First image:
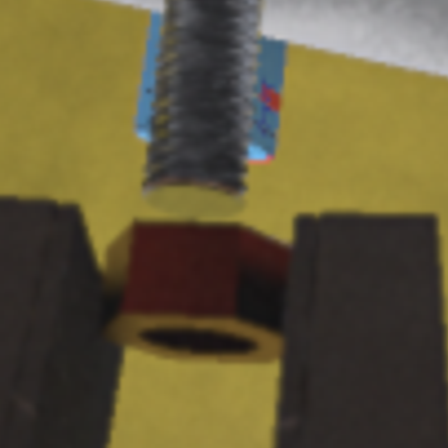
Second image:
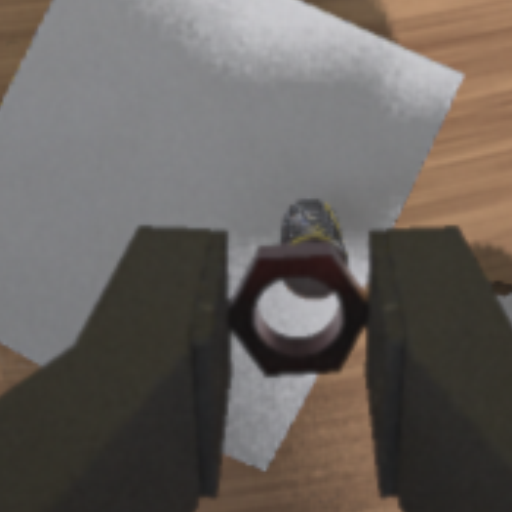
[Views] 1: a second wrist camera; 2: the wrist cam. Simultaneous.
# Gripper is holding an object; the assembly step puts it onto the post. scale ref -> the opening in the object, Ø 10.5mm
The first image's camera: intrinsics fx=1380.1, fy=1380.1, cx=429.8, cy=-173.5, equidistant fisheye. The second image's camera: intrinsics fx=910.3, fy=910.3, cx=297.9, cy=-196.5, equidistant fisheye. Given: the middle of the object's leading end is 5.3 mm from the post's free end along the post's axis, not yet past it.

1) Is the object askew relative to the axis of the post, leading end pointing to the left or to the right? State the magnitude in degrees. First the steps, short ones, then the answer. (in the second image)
Leading end at [297, 300]
10 mm back along its center line: [298, 320]
If it were straight, that would be at [298, 320]
The difference has a component of 0.5 px to the right
At about 8.28 px/mm, that's 0.5 / 8.28 = 0.1 mm
Its rear end leans asin(0.1 / 10) = 1° that way, so its leading end points to the left
Final answer: 1° left
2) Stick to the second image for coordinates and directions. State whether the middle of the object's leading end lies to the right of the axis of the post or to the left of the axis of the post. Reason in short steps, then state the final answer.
Leading end at [297, 300], post at [314, 268]
Gap along the axis ≈ 5.3 mm
Pushed straight on, it lands at [297, 291]
Its miss has a component of 16.2 px to the left
Scale that way ≈ 7.31 px/mm
Offset = 16.2 / 7.31 = 2.2 mm
Final answer: Left
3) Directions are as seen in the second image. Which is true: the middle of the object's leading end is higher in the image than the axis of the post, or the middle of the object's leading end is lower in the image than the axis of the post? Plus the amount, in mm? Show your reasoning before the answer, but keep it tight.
Leading end at [297, 300], post at [314, 268]
Gap along the axis ≈ 5.3 mm
Pushed straight on, it lands at [297, 291]
Its miss has a component of 22.6 px toward the bottom of the picture
Scale that way ≈ 6.79 px/mm
Offset = 22.6 / 6.79 = 3.3 mm
Final answer: 3.3 mm lower
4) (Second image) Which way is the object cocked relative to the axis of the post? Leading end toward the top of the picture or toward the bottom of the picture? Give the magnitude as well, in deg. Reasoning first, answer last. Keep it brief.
Leading end at [297, 300]
10 mm back along its center line: [298, 320]
If it were straight, that would be at [298, 320]
The difference has a component of 0.2 px toward the top of the picture
At about 7.55 px/mm, that's 0.2 / 7.55 = 0.0 mm
Its rear end leans asin(0.0 / 10) = 0° that way
Final answer: 0°
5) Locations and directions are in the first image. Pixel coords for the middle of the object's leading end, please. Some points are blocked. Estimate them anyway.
[206, 248]
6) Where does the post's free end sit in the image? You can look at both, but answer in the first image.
[193, 203]
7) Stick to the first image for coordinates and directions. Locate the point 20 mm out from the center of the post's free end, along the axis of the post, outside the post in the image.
[174, 416]
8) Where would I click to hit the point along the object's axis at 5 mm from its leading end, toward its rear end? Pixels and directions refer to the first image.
[202, 302]
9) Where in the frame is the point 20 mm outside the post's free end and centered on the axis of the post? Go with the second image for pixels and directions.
[317, 304]
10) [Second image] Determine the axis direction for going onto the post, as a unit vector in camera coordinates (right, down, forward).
[0.00, 0.29, 0.96]
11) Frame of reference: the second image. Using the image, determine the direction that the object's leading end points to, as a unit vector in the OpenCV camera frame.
[-0.01, 0.29, 0.96]
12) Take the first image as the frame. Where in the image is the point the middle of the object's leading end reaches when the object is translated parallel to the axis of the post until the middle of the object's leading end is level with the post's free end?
[211, 192]
